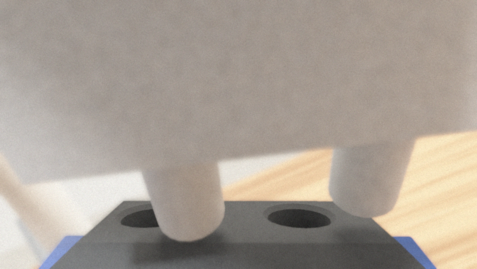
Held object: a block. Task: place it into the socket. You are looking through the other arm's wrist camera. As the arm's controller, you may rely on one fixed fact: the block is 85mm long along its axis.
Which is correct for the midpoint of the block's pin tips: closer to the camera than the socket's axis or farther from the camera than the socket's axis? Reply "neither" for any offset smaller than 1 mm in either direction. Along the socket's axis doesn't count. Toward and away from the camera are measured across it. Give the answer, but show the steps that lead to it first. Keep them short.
Leading end at (277, 204), socket at (226, 214)
Gap along the axis ≈ 3.8 mm
Pushed straight in, it lands at (276, 233)
Its miss has a component of 18.3 px closer to the camera
Scale that way ≈ 2.64 px/mm
Offset = 18.3 / 2.64 = 6.9 mm
Answer: Closer
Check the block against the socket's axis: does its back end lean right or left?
Left
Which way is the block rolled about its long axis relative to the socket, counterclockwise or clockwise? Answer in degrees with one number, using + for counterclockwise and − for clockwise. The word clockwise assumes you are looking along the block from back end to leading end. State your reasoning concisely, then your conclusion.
Across its leading end, its midline runs from (160, 219) to (391, 190)
Matched to the socket, that would run from (161, 212) to (395, 197)
So it's rolled about 4° counterclockwise
Answer: 4
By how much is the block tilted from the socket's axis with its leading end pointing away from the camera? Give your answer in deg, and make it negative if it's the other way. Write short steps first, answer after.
If it were straight, the block would be seen about 72° from end-on
It's seen about 40° from end-on
Its back end leans 72 - 40 = 32° closer to the camera, so its leading end points farther from the camera
Answer: 32
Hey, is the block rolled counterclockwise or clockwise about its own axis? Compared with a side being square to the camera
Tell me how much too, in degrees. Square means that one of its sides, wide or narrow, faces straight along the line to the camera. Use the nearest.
Counterclockwise, 11 degrees
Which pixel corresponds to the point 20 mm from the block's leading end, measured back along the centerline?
(277, 60)
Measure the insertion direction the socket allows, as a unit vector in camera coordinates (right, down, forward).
[0.00, 1.00, 0.10]
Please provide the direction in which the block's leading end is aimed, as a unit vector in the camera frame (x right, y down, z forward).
[0.07, 0.79, 0.61]
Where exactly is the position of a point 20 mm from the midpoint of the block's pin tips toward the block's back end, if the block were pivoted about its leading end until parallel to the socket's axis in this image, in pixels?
(279, 43)
